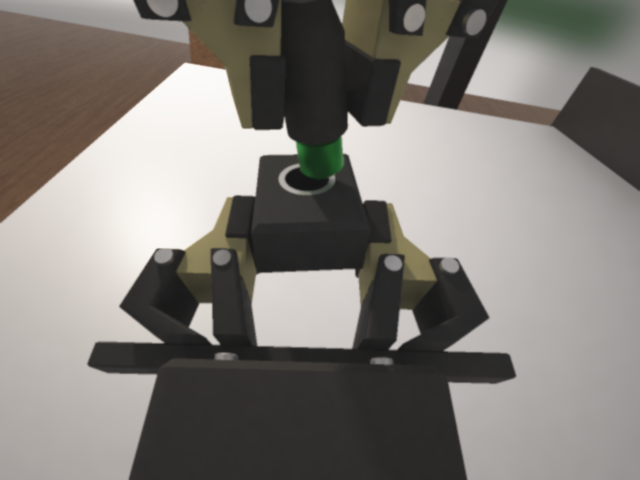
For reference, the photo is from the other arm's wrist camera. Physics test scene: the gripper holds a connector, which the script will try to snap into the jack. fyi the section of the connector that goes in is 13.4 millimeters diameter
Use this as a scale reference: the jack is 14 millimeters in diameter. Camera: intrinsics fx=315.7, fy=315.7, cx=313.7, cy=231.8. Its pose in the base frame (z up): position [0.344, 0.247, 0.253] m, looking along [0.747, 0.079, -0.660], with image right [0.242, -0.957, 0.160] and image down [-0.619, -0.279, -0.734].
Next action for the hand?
Tilt the connector's back end 7 degrees to the right and 3 degrees away from the viewer, pivoting on its tip. Shift the connector 4.6 mm to the left. Then push it straight in.
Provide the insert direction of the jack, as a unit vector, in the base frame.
[0.06, -0.13, -0.99]
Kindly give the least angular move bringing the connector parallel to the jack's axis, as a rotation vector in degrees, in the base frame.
[7, 4, 0]
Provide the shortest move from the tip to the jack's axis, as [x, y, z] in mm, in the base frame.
[-1.5, 4.4, -0.7]
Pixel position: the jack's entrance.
x=307, y=178
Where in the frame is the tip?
x=322, y=170
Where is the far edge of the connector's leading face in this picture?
x=321, y=161
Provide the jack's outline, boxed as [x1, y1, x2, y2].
[284, 166, 329, 191]
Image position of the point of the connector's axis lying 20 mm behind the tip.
x=315, y=106
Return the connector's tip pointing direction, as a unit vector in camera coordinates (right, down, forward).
[0.11, 0.69, 0.71]
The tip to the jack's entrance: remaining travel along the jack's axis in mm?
2.8 mm
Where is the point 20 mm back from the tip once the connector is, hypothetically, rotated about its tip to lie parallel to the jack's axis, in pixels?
x=324, y=105
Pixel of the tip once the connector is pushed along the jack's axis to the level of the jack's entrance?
x=321, y=177
